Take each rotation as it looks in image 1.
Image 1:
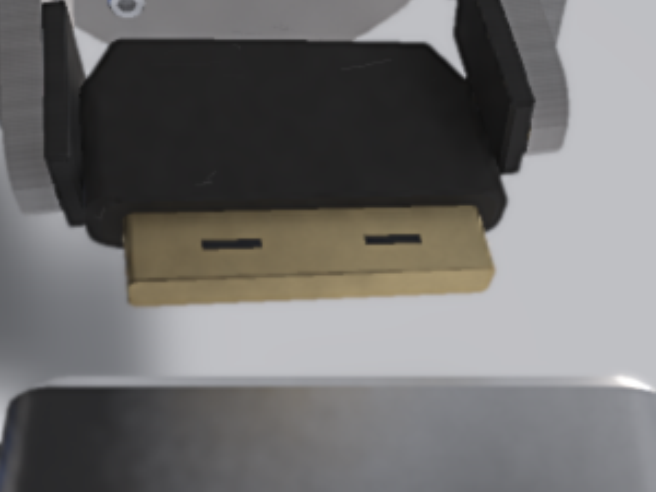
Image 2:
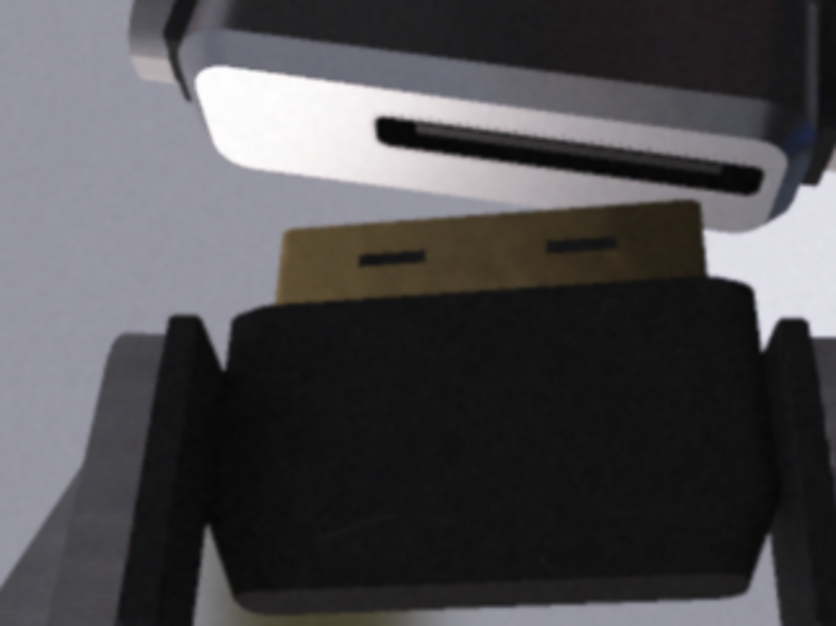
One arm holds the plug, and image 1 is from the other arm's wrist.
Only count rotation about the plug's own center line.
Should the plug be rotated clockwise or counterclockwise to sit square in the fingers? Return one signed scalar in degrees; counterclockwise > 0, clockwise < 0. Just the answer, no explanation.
8.4

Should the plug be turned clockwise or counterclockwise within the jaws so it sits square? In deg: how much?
8.4 deg counterclockwise
